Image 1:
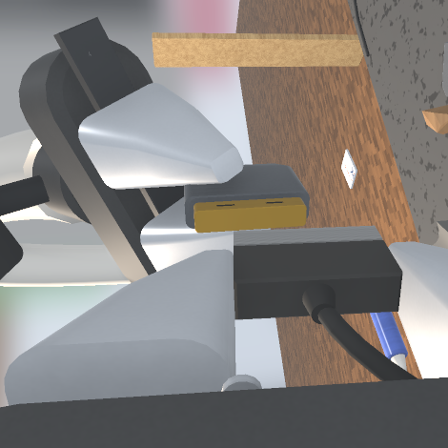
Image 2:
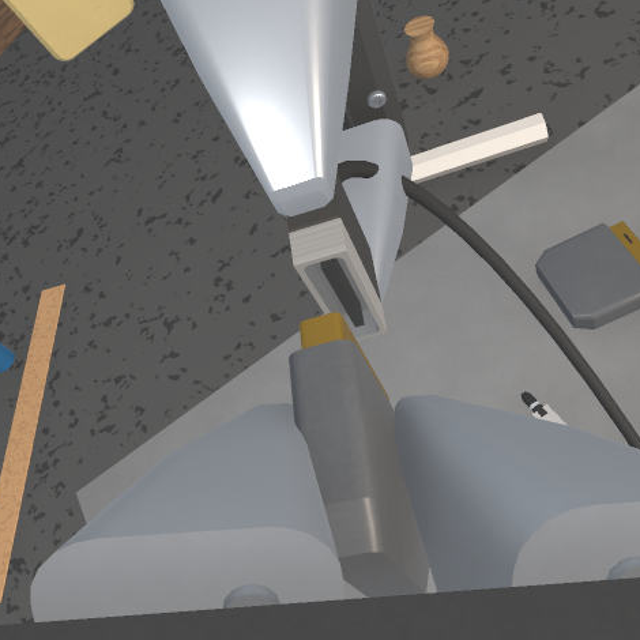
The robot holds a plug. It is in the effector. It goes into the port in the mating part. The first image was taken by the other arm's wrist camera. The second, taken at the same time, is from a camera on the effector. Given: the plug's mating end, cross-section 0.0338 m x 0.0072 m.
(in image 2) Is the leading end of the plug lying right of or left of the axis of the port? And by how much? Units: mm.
left, 1 mm

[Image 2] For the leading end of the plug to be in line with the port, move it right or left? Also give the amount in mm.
right, 1 mm

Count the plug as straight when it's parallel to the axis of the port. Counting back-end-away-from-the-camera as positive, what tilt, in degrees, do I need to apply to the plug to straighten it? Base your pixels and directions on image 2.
6 degrees

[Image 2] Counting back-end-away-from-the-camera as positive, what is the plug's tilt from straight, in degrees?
-6 degrees

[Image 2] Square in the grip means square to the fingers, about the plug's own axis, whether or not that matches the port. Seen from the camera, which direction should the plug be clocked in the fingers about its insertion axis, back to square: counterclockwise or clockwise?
clockwise

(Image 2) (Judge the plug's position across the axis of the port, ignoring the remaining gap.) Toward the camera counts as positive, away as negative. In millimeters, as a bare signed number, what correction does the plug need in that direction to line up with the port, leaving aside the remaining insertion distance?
-13

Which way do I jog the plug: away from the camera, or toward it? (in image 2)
away

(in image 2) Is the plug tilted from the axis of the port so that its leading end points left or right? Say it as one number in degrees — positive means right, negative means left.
1

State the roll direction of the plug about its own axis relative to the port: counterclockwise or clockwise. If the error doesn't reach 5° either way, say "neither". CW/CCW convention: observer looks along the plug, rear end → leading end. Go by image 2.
neither

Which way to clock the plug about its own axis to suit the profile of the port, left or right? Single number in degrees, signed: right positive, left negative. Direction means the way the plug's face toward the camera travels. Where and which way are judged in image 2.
1
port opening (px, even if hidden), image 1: (304,246)
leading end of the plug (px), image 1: (251,219)
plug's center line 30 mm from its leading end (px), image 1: (239,183)
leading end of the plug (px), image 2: (348,363)
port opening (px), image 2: (345,302)
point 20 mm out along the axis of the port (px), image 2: (360,390)
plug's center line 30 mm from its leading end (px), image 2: (371,528)
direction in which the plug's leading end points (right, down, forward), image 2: [-0.08, -0.84, 0.54]
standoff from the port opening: 20 mm
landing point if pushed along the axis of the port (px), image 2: (332,270)
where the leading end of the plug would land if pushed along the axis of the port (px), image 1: (254,251)
